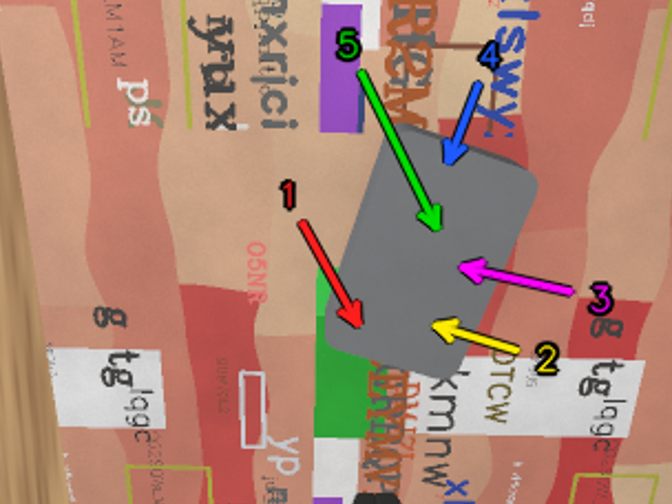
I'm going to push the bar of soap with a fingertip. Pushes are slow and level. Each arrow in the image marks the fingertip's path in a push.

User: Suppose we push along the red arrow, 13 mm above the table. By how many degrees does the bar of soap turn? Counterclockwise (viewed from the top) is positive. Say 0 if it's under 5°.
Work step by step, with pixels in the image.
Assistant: The push goes from (302, 223) to (357, 323).
In the image, it goes mostly down.
The center of mass is at (422, 255).
The push's line passes left of the center of mass.
Pushing down, left of the center of mass, turns it counterclockwise.
Answer: 21
